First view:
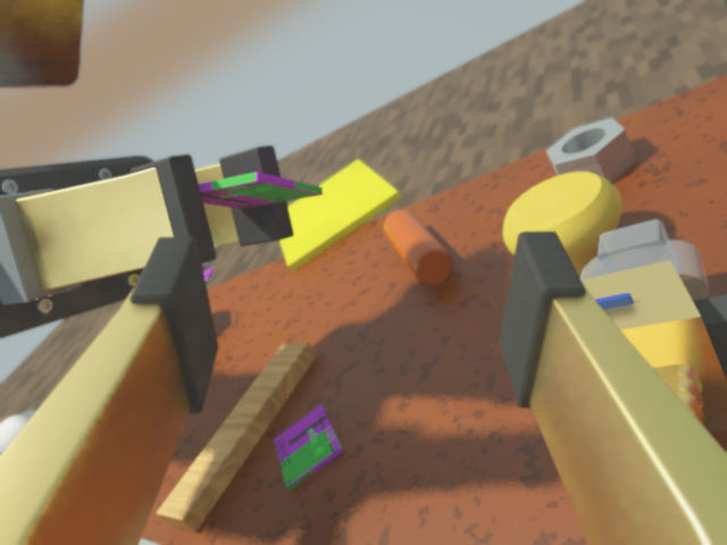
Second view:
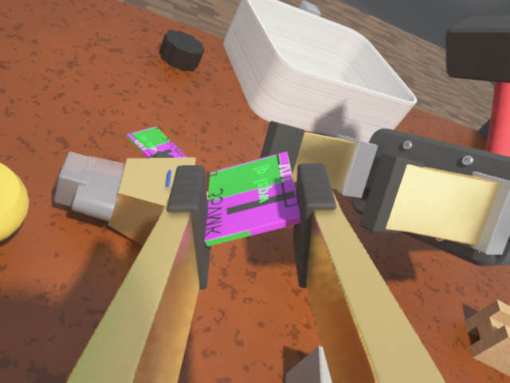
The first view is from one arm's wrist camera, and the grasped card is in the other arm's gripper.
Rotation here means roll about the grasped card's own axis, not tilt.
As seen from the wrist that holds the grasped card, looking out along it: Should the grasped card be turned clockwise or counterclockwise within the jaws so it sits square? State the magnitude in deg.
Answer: 16 deg clockwise
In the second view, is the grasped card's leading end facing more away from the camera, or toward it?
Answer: Away
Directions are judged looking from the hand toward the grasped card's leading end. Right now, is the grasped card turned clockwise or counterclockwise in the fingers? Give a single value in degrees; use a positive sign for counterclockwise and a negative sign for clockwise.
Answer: +16
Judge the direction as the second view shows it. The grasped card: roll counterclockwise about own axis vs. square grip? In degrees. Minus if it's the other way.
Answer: +16
